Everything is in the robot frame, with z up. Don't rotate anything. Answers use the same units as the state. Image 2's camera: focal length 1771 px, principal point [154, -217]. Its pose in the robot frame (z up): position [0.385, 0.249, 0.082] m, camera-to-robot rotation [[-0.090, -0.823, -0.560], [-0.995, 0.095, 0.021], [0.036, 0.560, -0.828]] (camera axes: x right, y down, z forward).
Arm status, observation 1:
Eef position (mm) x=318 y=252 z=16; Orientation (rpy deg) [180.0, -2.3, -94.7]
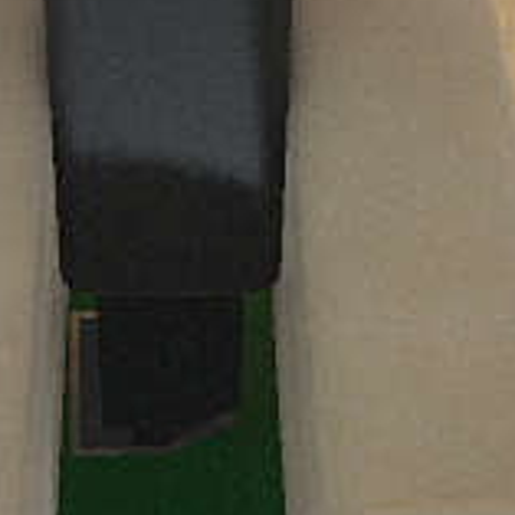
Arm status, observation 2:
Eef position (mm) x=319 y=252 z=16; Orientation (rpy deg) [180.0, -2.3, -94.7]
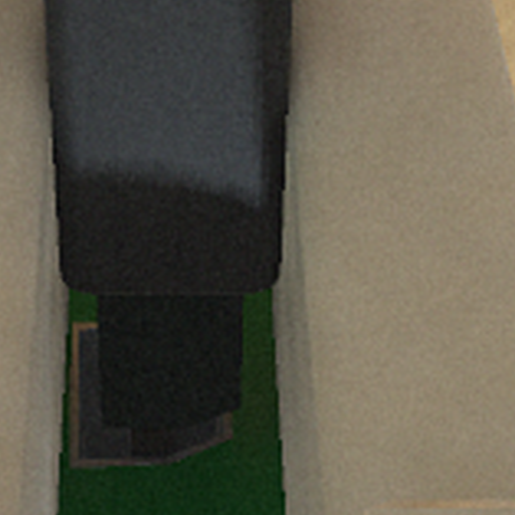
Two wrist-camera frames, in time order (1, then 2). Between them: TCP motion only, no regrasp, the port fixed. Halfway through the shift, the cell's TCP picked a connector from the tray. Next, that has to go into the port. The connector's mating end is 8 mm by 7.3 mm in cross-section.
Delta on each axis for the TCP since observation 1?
x=1 y=0 z=0
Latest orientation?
[180.0, -2.3, -94.7]
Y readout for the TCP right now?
252
